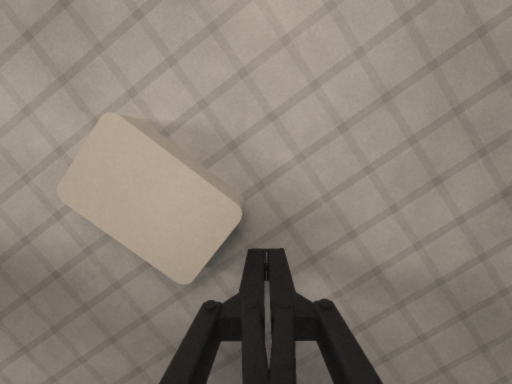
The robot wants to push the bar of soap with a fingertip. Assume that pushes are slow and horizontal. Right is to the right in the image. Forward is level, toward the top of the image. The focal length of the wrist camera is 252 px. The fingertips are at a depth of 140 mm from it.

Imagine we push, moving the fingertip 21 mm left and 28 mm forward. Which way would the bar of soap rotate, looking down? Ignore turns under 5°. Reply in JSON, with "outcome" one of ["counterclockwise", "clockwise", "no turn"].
{"outcome": "counterclockwise"}
